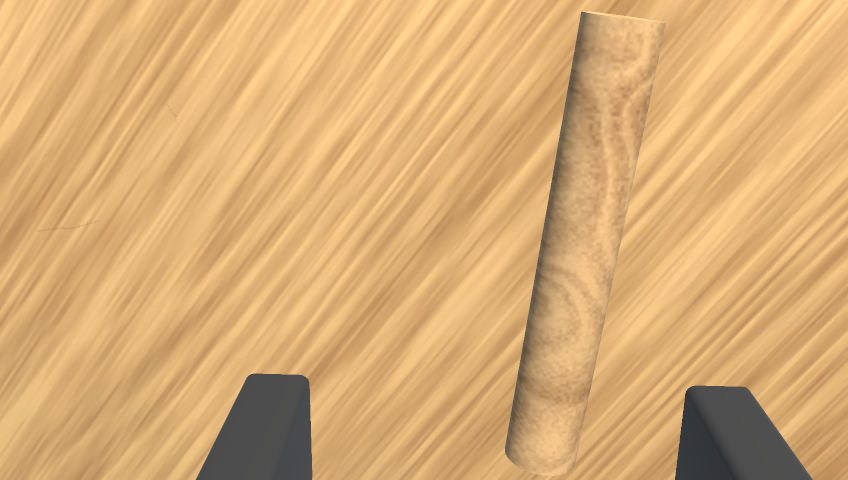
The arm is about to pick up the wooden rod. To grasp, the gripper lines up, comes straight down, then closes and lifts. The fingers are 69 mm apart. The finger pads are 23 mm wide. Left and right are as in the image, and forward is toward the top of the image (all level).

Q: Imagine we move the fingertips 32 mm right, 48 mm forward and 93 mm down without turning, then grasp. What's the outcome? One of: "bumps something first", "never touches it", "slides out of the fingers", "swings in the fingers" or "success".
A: success
